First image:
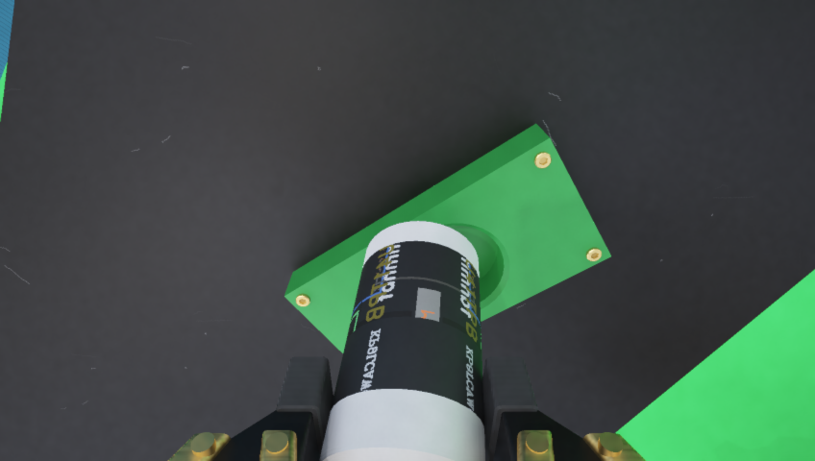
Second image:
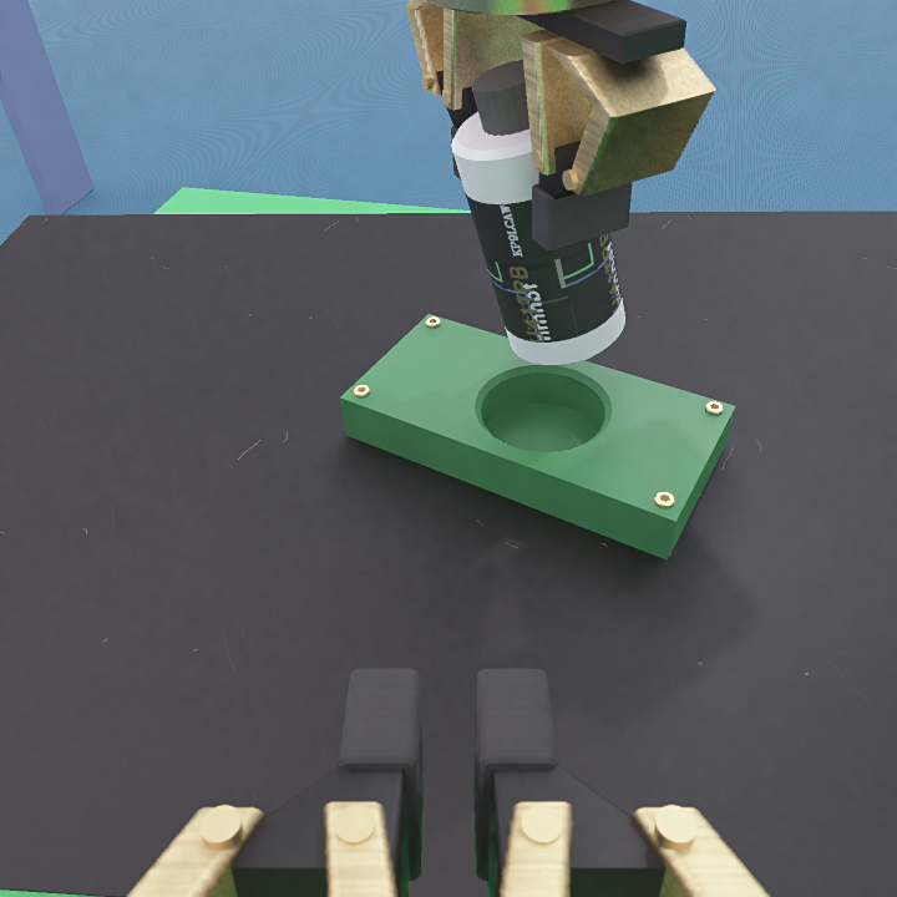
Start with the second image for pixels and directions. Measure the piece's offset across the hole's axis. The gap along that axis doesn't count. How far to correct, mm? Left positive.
7 mm
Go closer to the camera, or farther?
Closer.
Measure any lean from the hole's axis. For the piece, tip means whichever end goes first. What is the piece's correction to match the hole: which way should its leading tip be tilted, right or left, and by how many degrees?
Left, 14 degrees
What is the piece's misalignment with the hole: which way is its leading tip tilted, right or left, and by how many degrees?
Right, 14 degrees
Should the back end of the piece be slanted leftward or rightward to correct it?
It should be slanted rightward.
